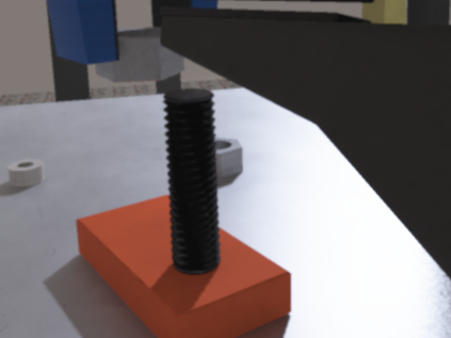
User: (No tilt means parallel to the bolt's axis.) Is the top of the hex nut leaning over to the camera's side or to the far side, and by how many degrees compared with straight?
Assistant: To the camera's side, 2 degrees.
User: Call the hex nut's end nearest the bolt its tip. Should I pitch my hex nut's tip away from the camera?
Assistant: No.
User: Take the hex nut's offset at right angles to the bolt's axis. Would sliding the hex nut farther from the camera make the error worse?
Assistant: Yes
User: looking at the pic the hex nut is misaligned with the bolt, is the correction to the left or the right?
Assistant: to the right
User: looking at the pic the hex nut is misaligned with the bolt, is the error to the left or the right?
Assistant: to the left
